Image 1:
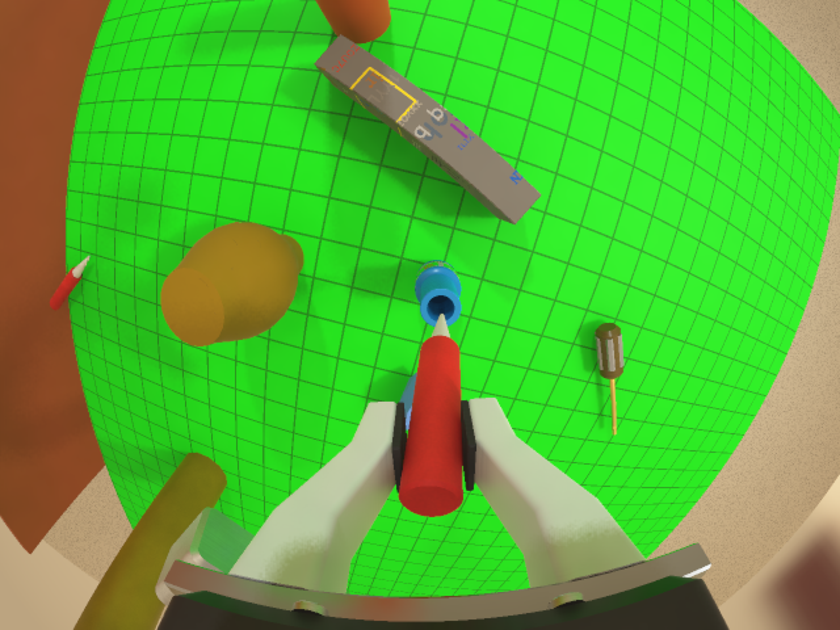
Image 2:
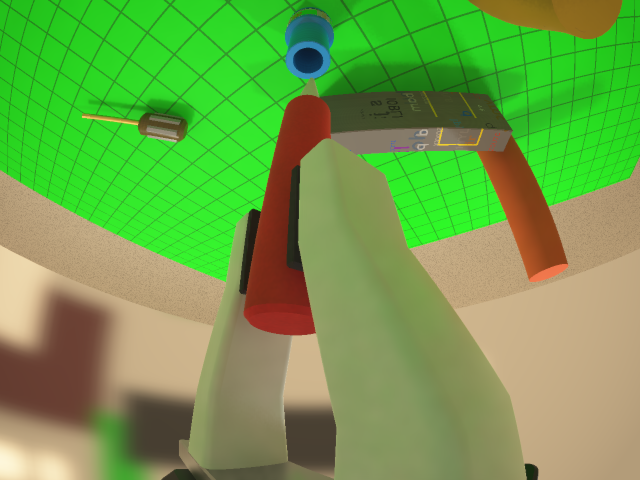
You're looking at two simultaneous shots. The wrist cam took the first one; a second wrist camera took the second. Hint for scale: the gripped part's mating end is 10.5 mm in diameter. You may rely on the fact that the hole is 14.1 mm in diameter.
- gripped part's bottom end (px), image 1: (441,315)
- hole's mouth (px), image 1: (440,308)
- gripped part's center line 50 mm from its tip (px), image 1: (438,380)
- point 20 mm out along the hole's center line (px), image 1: (442,322)
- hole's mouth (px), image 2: (308,60)
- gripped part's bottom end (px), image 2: (311,79)
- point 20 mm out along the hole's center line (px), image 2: (306,79)
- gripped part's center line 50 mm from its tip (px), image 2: (303,145)
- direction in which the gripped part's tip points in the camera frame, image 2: [0.02, -0.82, 0.57]
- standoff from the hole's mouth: 17.4 mm
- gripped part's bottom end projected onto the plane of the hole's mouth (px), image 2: (312,63)
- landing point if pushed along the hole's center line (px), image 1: (440,304)
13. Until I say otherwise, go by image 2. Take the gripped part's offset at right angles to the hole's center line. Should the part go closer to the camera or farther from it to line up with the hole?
Closer
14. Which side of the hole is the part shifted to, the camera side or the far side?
The far side, 1.3 mm.
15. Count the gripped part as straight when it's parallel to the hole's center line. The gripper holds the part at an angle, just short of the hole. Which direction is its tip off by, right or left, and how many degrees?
Right, 2.2 degrees
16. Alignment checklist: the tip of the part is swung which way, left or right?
right
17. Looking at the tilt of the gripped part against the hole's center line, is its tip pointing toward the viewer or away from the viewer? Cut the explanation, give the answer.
away
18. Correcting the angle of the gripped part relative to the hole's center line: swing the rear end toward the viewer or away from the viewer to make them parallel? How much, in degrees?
away, 6.6 degrees
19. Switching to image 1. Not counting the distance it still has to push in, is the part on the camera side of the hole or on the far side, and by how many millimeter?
On the camera side, 2.4 mm.
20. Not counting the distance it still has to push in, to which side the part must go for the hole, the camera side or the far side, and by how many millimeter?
To the far side, 2.4 mm.
